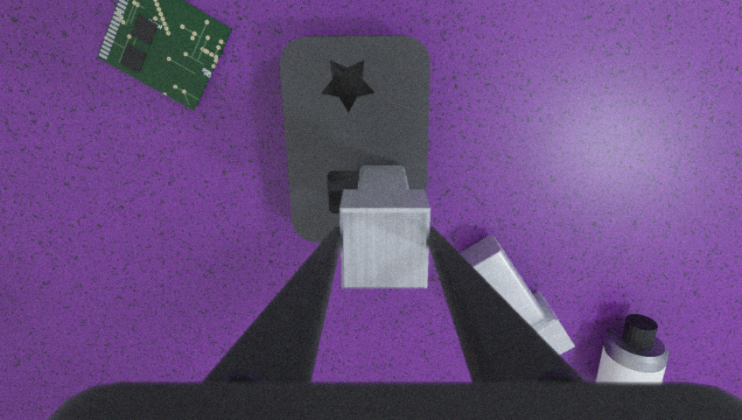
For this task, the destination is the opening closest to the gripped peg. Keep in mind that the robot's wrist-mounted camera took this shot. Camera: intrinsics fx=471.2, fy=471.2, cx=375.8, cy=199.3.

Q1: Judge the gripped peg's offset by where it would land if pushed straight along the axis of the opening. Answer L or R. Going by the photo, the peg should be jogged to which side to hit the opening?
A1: L
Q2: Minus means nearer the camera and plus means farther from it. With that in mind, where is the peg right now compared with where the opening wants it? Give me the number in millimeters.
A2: -4 mm
